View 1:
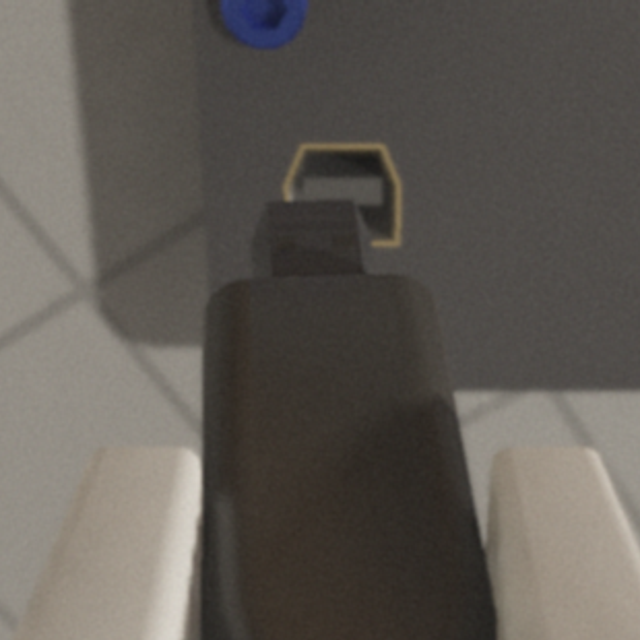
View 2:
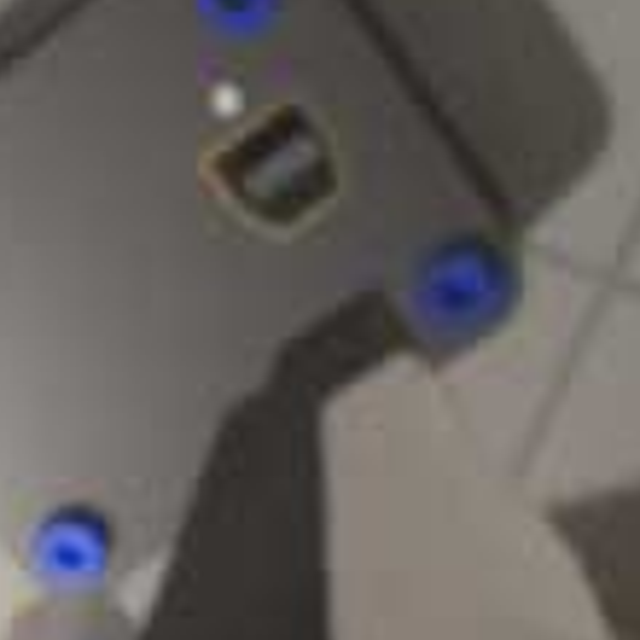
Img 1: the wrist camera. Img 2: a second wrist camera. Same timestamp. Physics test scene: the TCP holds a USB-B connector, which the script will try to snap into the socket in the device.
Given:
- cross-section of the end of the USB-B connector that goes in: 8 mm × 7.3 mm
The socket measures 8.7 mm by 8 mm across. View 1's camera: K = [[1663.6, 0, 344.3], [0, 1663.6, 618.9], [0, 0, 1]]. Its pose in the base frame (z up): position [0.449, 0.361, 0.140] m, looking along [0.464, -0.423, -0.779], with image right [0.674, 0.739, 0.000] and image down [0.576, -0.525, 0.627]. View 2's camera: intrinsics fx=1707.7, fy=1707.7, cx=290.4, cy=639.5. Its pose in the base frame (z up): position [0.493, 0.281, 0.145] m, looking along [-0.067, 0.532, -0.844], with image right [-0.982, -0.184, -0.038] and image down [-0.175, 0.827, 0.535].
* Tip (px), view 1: (311,248)
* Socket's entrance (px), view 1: (342,195)
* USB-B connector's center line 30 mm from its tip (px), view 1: (337,534)
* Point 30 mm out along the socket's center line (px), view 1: (342,388)
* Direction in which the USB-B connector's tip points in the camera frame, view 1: [-0.06, -0.67, 0.74]
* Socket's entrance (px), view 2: (281,170)
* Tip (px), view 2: (359,357)
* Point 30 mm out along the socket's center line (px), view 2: (260,314)
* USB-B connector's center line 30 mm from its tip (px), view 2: (308,578)
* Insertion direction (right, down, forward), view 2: [0.04, -0.53, 0.84]
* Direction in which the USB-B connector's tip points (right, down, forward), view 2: [0.12, -0.52, 0.84]
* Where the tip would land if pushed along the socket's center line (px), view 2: (360,232)
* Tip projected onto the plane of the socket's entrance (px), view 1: (316,103)
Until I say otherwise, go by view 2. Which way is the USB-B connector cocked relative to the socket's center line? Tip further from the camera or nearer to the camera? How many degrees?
0°
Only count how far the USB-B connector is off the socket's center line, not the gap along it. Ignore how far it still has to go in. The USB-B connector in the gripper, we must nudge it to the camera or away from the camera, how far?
To the camera, 5 mm.
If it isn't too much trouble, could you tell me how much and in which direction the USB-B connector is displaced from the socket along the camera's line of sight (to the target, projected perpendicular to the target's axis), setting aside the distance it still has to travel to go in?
5 mm away from the camera
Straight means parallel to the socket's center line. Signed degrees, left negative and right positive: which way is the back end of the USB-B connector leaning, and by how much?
-5°
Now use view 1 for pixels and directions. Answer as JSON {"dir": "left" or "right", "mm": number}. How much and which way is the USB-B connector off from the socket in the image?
{"dir": "left", "mm": 2}
